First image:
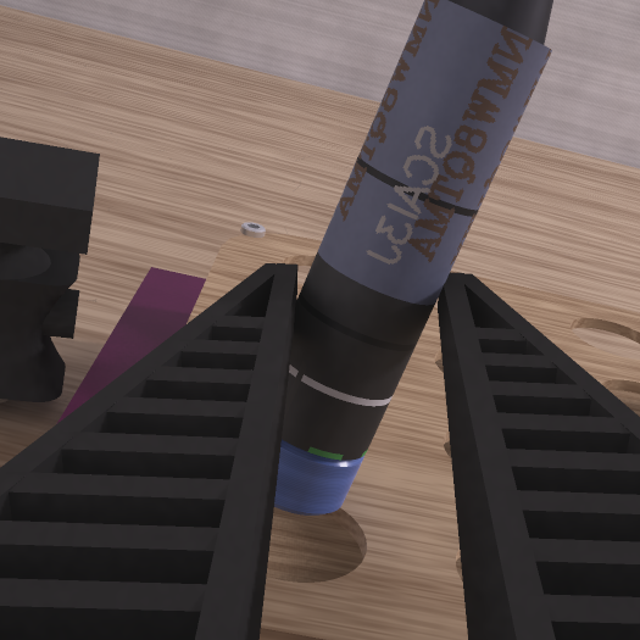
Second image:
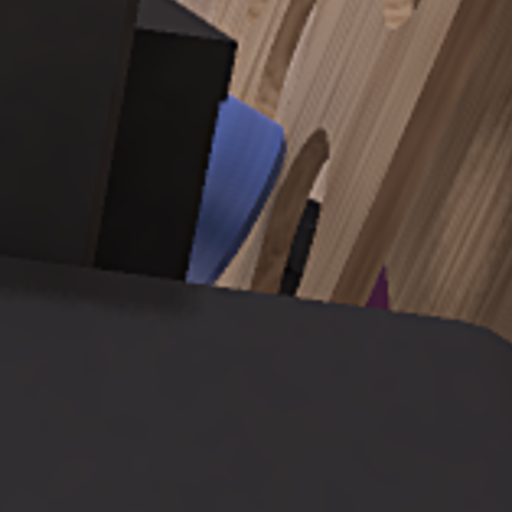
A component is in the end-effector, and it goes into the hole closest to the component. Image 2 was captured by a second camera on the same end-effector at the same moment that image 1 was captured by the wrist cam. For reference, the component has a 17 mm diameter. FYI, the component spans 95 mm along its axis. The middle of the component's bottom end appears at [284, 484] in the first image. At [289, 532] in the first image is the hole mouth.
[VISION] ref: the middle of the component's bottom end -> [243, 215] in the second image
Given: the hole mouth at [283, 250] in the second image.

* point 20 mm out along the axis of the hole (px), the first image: [320, 403]
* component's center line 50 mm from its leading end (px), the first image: [431, 154]
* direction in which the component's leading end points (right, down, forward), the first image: [-0.40, 0.88, 0.25]
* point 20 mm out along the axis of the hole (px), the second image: [60, 171]
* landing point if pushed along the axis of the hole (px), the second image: [275, 226]
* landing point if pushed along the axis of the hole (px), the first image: [280, 502]

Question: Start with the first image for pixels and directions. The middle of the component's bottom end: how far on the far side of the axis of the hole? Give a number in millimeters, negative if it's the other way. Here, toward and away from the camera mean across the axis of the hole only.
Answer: 7

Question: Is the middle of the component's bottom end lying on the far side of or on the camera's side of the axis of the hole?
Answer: far side

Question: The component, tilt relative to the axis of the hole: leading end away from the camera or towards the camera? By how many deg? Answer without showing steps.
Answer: towards, 6°

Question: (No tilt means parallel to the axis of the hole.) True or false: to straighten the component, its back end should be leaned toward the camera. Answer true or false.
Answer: true

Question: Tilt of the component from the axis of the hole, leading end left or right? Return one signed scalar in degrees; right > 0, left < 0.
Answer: -10

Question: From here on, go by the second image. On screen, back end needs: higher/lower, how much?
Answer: Lower, 12°

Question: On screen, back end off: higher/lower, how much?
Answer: Higher, 12°
